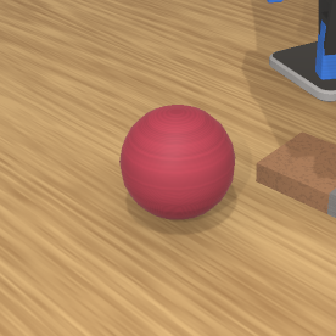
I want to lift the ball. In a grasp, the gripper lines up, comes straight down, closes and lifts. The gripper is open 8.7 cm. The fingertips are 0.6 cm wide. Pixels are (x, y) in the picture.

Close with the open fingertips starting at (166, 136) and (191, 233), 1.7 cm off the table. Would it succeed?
Yes
